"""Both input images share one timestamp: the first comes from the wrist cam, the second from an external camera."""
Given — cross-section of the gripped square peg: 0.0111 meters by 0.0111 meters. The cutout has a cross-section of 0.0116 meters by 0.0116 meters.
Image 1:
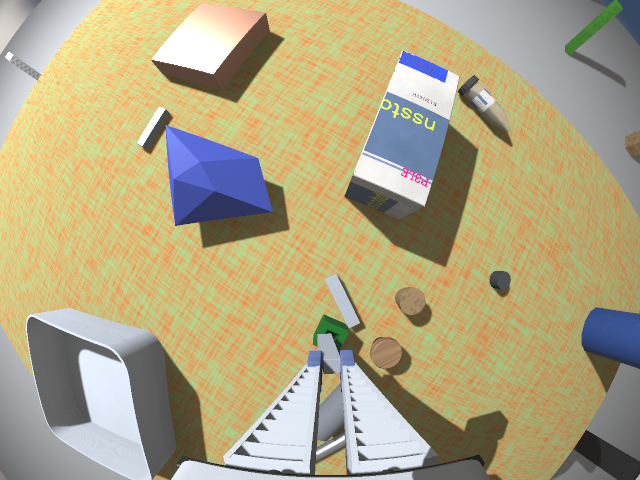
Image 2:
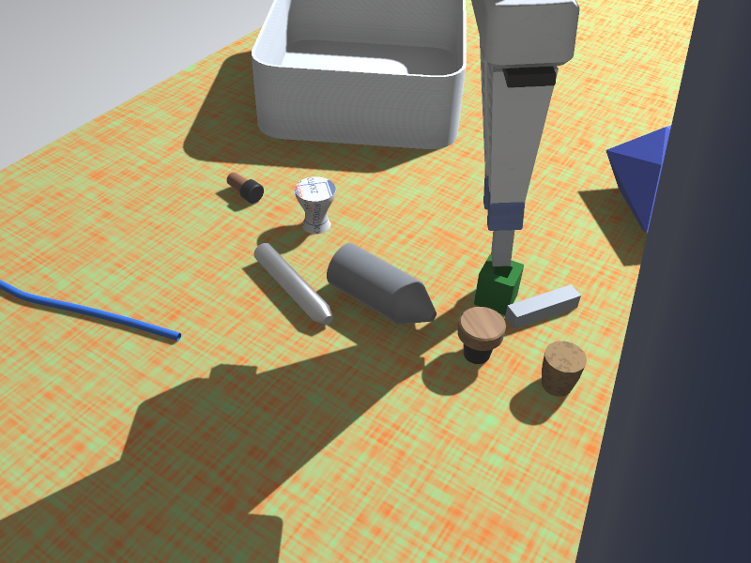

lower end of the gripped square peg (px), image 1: x=324, y=340
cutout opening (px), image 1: x=330, y=338
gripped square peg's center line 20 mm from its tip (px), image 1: x=327, y=349
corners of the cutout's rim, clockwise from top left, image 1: x=327, y=329, x=339, y=334, x=334, y=346, x=321, y=341
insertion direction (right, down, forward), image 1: [0.00, 0.07, 1.00]
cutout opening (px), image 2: x=501, y=269
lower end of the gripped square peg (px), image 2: x=500, y=260
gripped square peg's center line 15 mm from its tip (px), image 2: x=502, y=243
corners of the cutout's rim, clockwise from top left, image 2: x=495, y=261, x=513, y=267, x=507, y=278, x=489, y=272
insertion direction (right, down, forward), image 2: [-0.03, 0.73, 0.69]
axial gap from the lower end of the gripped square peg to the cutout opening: 3.5 mm
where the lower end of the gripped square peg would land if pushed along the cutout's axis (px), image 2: x=499, y=264
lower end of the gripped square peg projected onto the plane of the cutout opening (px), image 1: x=324, y=338

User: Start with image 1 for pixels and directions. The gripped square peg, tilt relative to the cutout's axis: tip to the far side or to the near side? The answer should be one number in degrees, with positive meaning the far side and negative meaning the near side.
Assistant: -5

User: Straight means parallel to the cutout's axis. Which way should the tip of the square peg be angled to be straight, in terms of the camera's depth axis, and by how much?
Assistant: Away from the camera, 5°

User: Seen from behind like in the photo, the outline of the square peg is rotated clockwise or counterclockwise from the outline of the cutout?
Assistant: counterclockwise

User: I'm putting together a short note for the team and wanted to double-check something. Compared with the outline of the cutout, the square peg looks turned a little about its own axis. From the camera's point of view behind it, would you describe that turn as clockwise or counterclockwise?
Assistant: Counterclockwise

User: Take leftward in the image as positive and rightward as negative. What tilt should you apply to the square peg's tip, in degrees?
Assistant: -5°

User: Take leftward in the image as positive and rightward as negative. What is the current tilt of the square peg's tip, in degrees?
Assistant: 5°
